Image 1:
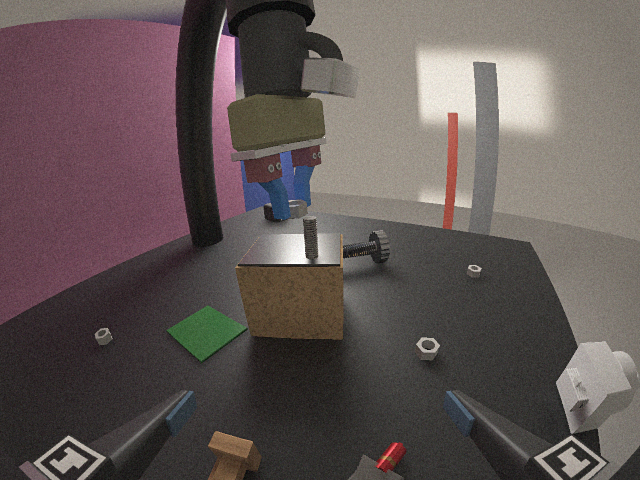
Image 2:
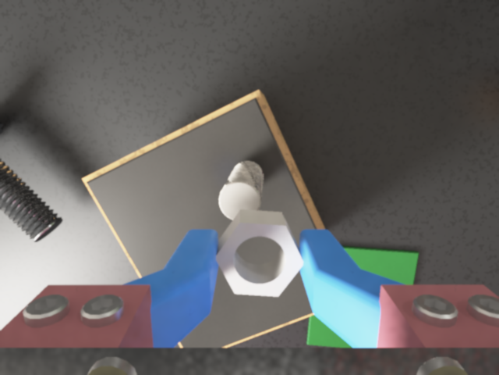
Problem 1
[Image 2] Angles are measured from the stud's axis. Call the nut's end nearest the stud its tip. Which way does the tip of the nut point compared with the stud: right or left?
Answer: Left

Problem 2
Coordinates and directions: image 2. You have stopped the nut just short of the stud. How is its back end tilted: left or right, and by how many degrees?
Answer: Right, 4°

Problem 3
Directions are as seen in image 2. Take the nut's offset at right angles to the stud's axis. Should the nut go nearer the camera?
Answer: Yes

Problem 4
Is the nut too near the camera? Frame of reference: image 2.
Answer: No

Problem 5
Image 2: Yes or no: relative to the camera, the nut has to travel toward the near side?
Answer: Yes

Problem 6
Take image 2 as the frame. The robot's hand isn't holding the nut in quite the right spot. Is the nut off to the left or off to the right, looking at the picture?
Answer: It's off to the right.

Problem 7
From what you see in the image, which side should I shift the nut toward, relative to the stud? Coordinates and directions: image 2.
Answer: The left

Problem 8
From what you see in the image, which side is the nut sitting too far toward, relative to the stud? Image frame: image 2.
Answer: The right
